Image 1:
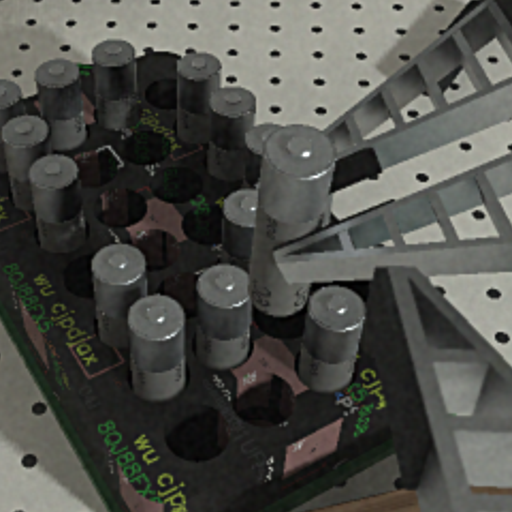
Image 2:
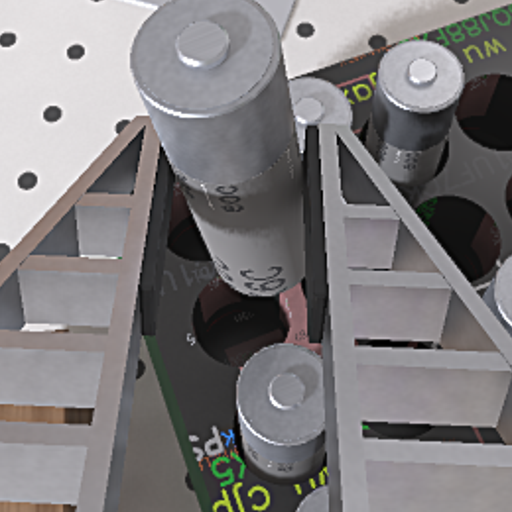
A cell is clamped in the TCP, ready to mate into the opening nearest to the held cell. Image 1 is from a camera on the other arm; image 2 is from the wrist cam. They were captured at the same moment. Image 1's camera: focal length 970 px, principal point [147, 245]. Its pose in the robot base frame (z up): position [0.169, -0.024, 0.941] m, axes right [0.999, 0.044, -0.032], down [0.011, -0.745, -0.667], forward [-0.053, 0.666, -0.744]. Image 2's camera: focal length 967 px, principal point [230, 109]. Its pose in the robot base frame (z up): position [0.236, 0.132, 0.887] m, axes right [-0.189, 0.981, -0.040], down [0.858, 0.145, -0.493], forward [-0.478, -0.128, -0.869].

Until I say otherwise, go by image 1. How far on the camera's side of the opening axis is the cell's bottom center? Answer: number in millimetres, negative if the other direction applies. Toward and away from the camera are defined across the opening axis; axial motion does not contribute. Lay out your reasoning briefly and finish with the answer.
Image 1: bottom at [277, 291], opening at [262, 398]
Image 2: bottom at [264, 247], opening at [241, 317]
Let g be the gap along the axis, d the offset away from image 1's camera, and s the offset to the right in image 1
s ≈ 0.9 mm
In image 1 it looks 25.4 mm out along the axis: 0.55 g + 0.84 d = 25.4
In image 2 it looks 4.1 mm across the axis (right is positive): 0.92 d - 0.4 s = 4.1
Solving: g = 38.8 mm, d = 4.8 mm
So: -4.8
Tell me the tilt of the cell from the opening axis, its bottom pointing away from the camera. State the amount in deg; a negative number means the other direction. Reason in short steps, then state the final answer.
If it were straight, the cell would be seen about 39° from end-on
It's seen about 34° from end-on
Its back end leans 39 - 34 = 5° towards the camera, so its bottom points away from the camera
So: +5
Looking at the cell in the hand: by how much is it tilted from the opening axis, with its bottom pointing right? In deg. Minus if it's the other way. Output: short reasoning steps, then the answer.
Bottom at [277, 291]
50 mm back along its center line: [299, 149]
If it were straight, that would be at [294, 131]
The difference has a component of 6.7 px right
At about 5.12 px/mm, that's 6.7 / 5.12 = 1.3 mm
Its back end leans asin(1.3 / 50) = 1° that way, so its bottom points left
So: -1
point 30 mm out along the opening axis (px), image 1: [269, 330]
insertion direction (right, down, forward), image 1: [0.03, 0.67, 0.74]
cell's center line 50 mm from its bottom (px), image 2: [204, 48]
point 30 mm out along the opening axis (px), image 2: [235, 255]
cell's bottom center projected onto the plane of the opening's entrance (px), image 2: [266, 330]
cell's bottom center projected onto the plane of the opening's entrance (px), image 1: [267, 383]
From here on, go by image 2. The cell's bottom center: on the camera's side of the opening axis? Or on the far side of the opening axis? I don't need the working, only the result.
camera's side
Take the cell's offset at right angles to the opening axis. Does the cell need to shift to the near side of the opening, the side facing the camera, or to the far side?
far
